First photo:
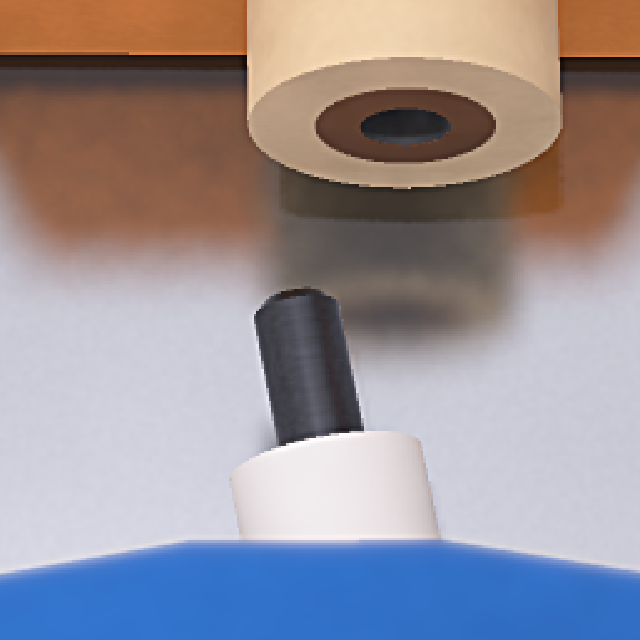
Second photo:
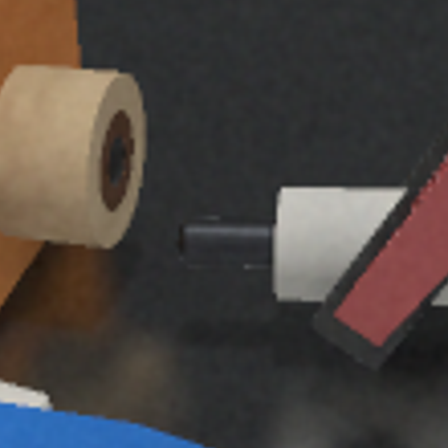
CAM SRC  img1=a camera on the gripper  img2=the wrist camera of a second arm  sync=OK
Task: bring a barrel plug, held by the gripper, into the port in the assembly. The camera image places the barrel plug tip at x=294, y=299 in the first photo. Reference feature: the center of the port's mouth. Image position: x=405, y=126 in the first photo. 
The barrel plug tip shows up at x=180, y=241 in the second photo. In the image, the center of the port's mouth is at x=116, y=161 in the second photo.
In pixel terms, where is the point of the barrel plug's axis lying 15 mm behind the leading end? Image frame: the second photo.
x=317, y=244

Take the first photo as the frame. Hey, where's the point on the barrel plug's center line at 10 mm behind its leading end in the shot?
x=323, y=448

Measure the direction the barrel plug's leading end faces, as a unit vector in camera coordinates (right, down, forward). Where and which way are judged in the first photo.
[-0.20, -0.96, 0.19]

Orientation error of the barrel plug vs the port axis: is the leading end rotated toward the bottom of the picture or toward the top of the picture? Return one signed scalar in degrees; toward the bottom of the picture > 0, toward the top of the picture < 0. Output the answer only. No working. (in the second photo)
5

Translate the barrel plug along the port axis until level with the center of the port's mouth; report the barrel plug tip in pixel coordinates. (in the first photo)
x=292, y=158

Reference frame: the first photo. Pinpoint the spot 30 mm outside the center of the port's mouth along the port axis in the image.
x=416, y=592

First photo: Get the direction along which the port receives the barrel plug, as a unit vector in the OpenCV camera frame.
[-0.03, -0.98, 0.21]

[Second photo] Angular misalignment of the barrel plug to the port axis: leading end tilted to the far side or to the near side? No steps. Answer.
Near side

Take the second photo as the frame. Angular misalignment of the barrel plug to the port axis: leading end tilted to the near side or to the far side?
Near side

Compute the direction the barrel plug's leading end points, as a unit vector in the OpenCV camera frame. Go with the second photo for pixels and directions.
[-0.98, -0.05, 0.22]

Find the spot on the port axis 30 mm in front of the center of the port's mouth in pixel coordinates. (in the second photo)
x=378, y=188

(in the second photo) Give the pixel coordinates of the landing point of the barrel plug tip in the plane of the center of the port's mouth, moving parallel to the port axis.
x=98, y=231

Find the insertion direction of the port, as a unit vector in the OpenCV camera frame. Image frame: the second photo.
[-0.93, -0.15, 0.35]

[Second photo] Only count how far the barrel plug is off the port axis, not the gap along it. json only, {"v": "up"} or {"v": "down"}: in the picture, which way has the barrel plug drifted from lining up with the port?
{"v": "down"}
